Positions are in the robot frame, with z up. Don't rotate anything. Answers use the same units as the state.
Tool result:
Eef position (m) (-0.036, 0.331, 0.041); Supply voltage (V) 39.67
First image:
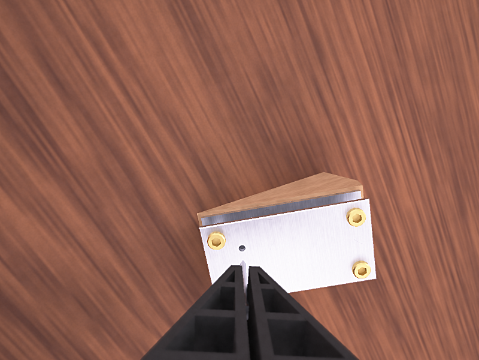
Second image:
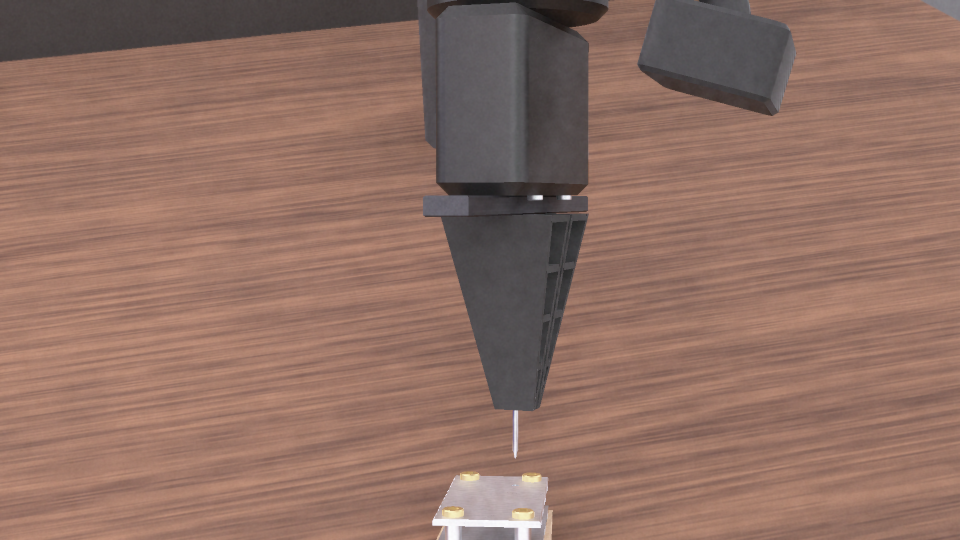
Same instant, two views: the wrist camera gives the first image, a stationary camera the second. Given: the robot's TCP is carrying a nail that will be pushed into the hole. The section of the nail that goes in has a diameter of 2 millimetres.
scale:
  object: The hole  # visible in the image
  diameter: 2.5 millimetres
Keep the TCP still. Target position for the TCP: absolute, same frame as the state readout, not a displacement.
(-0.036, 0.331, 0.041)
